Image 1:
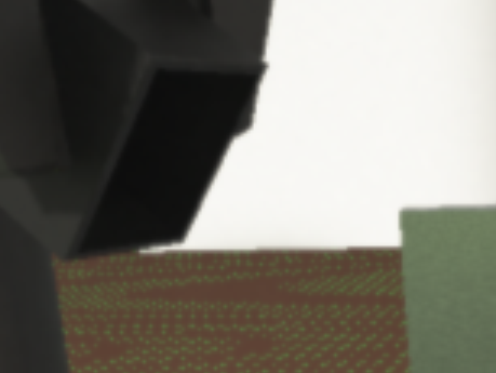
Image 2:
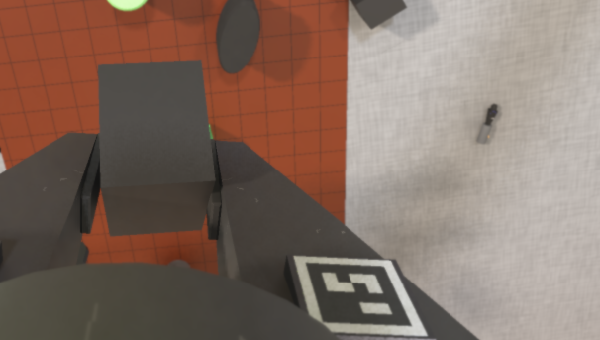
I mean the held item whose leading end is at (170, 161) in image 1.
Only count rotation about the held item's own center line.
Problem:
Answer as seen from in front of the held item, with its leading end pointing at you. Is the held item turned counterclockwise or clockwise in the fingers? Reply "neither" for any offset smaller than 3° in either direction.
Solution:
Clockwise
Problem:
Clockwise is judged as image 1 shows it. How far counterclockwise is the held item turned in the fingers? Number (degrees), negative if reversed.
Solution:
-7
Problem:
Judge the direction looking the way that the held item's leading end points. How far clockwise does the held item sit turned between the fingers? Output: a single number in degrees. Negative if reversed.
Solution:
-7
